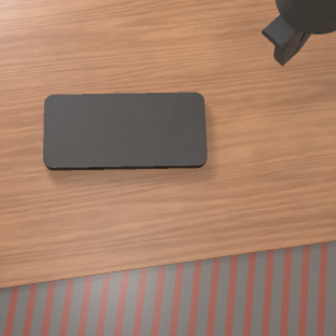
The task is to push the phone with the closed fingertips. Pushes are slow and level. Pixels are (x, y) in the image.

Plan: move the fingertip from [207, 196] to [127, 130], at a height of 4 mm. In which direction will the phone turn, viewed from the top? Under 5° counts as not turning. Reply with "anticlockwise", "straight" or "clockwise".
anticlockwise
